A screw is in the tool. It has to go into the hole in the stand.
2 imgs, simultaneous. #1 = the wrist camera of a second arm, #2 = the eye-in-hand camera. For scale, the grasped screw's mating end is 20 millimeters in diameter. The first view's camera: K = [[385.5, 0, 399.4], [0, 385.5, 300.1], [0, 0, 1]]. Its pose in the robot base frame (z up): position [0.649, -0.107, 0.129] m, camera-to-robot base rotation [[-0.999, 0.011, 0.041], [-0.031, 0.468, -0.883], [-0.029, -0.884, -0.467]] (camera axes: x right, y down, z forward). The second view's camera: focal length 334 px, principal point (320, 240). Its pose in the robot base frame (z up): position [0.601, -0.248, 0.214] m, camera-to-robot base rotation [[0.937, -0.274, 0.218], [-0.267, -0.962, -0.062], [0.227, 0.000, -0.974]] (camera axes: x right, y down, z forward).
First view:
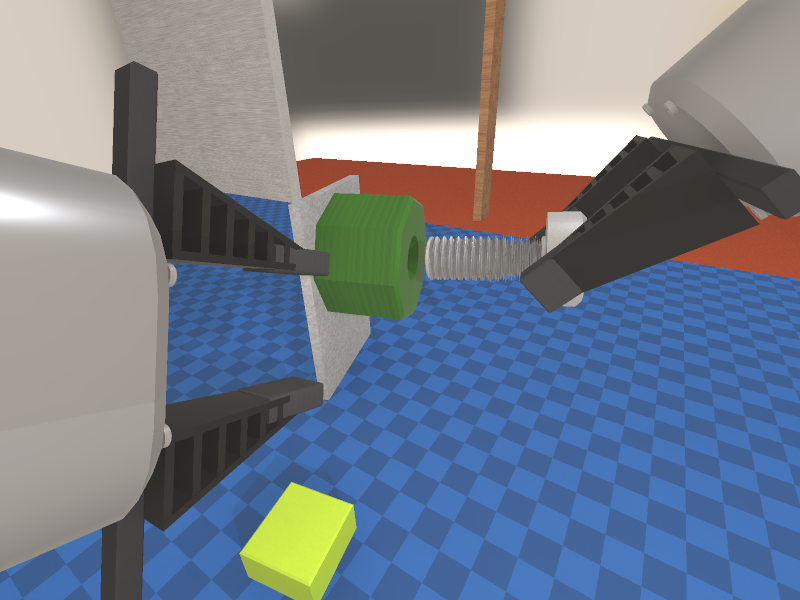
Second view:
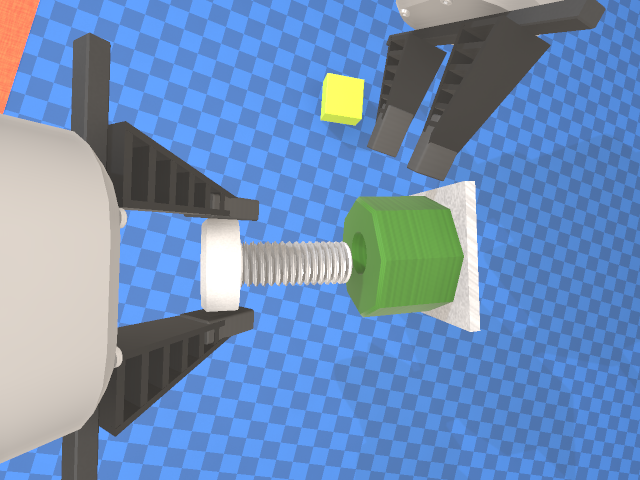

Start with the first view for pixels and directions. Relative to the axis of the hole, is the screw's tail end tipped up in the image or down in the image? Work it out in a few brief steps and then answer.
Tip at (430, 258)
30 mm back along its center line: (498, 258)
If it were straight, that would be at (498, 263)
The difference has a component of 4.2 px up in the image
At about 2.34 px/mm, that's 4.2 / 2.34 = 1.8 mm
Its tail end leans asin(1.8 / 30) = 3° that way, so its tip points down in the image
Answer: Up

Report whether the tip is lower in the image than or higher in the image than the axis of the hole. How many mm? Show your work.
Tip at (430, 258), hole at (413, 258)
Gap along the axis ≈ 6.8 mm
Pushed straight in, it lands at (415, 257)
Its miss has a component of 1.5 px up in the image
Scale that way ≈ 2.22 px/mm
Offset = 1.5 / 2.22 = 0.7 mm
Answer: Higher, 0.7 mm

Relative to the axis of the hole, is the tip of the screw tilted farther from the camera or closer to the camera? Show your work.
If it were straight, the screw would be seen about 79° from end-on
It's seen about 75° from end-on
Its tail end leans 79 - 75 = 4° closer to the camera, so its tip points farther from the camera
Answer: Farther

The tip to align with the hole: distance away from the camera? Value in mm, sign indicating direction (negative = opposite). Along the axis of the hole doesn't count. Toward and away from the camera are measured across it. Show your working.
The first view: tip at (430, 258), hole at (413, 258)
The second view: tip at (344, 262), hole at (358, 253)
Let g be the gap along the axis, d the offset away from the first view's camera, and s the offset downward in the first view
s ≈ -0.7 mm
In the first view it looks 7.5 mm out along the axis: 0.97 g + 0.22 d = 7.5
In the second view it looks 4.0 mm across the axis (down is positive): 0.9 d - 0.43 s = 4.0
Solving: g = 6.8 mm, d = 4.1 mm
Answer: -4.1
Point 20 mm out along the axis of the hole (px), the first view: (458, 261)
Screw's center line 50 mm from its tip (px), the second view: (234, 264)
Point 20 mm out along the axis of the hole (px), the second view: (317, 255)
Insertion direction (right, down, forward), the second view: [0.97, -0.04, 0.23]
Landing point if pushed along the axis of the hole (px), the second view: (358, 261)

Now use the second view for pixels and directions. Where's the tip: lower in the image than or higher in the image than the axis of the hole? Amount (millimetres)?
Lower, 4.0 mm

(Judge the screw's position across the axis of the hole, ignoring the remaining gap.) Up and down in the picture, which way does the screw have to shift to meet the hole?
Up

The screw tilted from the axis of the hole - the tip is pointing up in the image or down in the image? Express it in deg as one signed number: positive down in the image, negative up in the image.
2
